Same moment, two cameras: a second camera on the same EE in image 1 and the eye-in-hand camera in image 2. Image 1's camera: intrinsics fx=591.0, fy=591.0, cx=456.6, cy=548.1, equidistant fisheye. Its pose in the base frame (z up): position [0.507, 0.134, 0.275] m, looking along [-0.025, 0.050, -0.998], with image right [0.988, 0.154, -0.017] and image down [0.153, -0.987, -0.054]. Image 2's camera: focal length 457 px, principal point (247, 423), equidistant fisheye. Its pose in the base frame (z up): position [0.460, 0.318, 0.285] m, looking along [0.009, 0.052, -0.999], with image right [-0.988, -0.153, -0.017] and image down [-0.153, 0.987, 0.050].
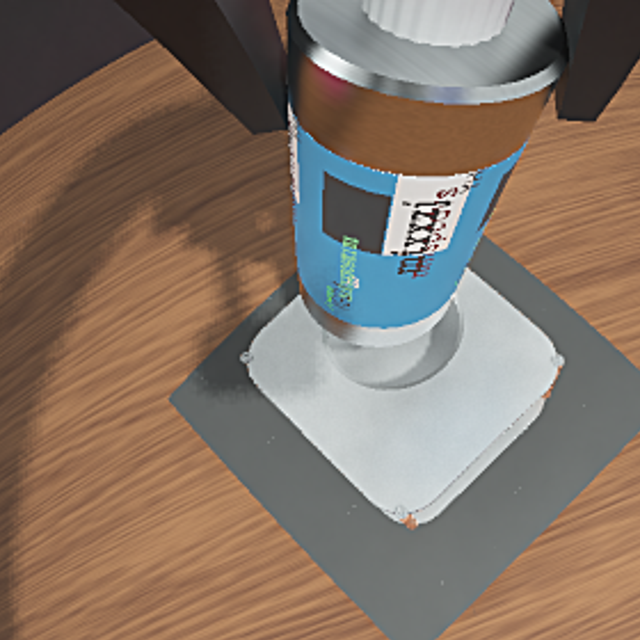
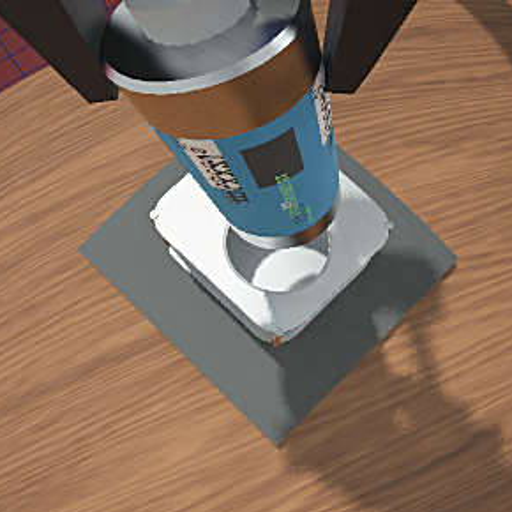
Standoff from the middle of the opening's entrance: 46.0 mm
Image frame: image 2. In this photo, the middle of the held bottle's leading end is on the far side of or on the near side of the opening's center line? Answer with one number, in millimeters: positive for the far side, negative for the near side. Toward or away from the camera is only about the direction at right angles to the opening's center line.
+4.6
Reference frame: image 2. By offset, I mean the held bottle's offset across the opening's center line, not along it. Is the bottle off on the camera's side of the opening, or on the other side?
the other side
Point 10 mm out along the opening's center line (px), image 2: (278, 234)
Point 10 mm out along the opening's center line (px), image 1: (389, 312)
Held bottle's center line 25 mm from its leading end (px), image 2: (270, 170)
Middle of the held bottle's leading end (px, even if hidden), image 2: (281, 196)
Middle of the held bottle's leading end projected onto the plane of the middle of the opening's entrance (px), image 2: (277, 233)
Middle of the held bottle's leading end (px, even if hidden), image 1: (376, 279)
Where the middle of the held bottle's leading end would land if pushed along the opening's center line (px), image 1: (392, 333)
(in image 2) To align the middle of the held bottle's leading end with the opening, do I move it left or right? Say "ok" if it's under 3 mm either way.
ok
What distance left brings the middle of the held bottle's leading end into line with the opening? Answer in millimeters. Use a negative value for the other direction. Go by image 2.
-1.0
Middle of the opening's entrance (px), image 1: (392, 323)
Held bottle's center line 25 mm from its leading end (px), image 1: (383, 241)
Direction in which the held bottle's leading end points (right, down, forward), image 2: [0.24, -0.04, 0.97]
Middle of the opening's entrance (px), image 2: (278, 241)
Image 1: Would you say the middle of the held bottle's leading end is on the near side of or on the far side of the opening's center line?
Near side
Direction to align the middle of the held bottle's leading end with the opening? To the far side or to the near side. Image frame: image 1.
Far side
